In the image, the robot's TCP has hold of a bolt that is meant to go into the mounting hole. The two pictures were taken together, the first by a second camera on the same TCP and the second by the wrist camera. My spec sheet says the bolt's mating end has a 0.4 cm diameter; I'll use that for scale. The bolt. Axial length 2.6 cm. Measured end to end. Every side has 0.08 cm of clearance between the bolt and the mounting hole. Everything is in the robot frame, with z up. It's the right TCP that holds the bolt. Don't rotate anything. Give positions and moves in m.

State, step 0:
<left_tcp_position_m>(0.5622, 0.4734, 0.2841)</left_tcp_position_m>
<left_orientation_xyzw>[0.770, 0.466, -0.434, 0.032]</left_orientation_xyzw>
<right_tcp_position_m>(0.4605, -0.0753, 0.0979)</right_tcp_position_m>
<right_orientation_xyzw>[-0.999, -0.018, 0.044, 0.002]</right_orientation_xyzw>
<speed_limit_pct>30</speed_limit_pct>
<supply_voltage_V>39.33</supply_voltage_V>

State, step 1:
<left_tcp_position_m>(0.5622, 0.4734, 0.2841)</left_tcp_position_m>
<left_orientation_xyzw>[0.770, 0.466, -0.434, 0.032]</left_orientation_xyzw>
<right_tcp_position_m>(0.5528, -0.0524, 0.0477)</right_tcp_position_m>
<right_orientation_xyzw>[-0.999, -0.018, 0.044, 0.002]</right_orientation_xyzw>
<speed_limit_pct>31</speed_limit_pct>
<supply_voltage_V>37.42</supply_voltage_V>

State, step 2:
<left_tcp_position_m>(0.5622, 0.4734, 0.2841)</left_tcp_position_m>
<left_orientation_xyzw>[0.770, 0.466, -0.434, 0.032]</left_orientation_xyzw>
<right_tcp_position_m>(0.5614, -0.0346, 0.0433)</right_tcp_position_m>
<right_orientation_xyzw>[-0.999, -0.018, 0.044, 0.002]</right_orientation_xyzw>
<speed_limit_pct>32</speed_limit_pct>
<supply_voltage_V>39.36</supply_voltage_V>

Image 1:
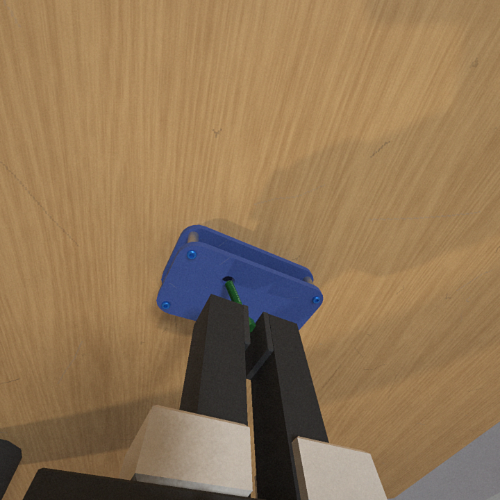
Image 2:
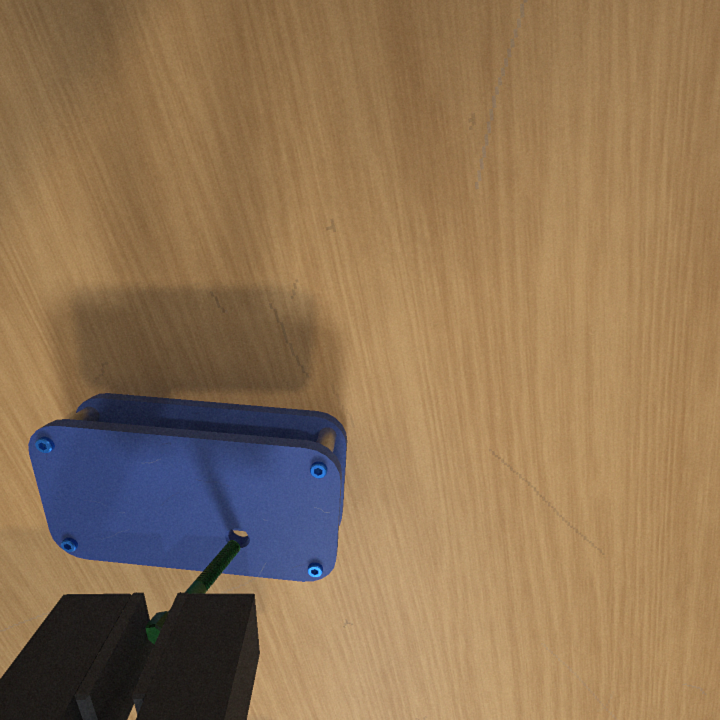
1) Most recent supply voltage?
39.36 V

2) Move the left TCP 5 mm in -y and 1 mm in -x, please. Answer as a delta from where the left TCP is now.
(-0.0010, -0.0050, 0.0000)

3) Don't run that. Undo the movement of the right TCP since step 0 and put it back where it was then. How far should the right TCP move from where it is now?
(-0.1009, -0.0407, 0.0546)
